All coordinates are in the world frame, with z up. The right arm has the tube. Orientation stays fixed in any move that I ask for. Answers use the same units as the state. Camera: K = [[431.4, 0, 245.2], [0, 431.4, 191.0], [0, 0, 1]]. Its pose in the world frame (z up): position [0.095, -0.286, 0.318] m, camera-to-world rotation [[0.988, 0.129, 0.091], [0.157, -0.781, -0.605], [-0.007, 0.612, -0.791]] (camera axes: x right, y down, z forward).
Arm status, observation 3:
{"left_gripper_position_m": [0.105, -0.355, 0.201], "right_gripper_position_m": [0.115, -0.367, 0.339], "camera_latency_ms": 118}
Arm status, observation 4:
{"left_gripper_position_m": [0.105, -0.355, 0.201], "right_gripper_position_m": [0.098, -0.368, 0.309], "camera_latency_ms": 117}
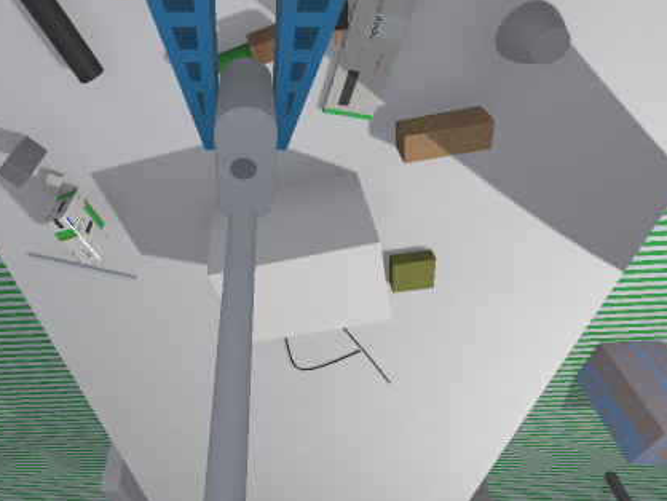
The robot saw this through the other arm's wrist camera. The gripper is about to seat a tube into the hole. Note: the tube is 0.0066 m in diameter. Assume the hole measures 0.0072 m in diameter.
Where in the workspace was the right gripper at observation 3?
[0.115, -0.367, 0.339]
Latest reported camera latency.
117 ms
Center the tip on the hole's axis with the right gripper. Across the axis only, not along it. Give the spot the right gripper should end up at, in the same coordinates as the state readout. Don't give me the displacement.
[0.098, -0.368, 0.309]
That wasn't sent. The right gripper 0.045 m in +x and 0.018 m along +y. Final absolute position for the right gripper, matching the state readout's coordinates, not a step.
[0.143, -0.350, 0.309]
